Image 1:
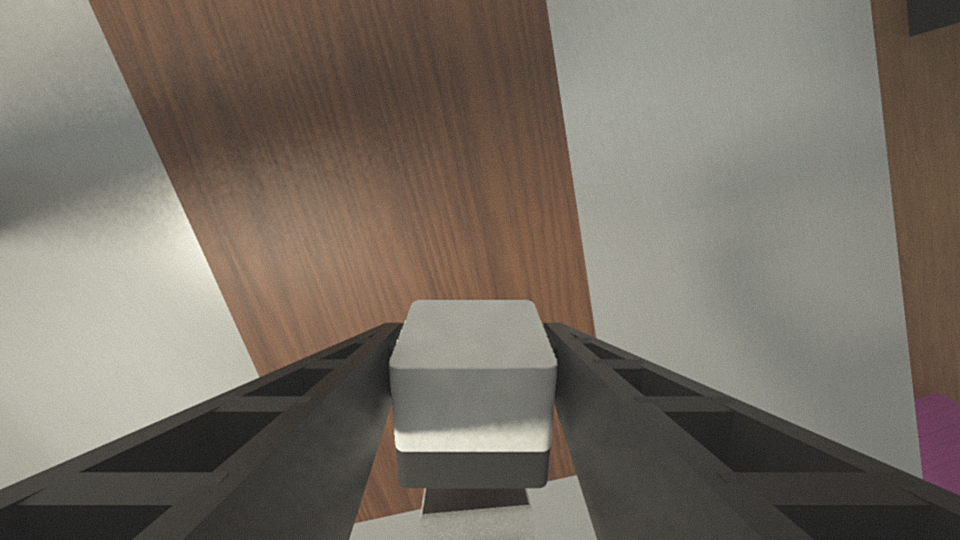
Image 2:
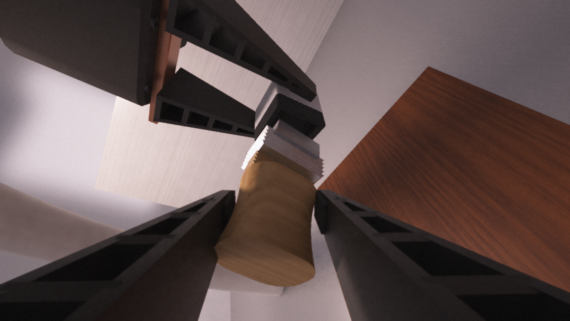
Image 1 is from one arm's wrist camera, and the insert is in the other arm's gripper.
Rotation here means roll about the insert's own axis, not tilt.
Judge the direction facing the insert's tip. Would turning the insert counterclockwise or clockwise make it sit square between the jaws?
Clockwise
